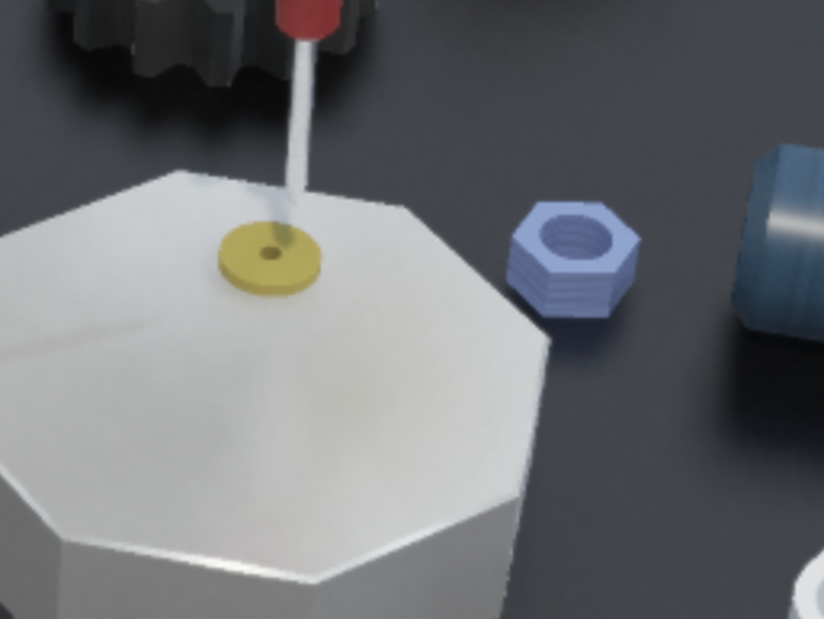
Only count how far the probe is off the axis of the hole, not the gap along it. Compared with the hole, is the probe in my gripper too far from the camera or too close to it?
It's too close to the camera.
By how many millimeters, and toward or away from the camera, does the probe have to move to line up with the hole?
5.2 mm away from the camera.
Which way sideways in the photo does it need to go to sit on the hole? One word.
left
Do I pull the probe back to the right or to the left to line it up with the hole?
left
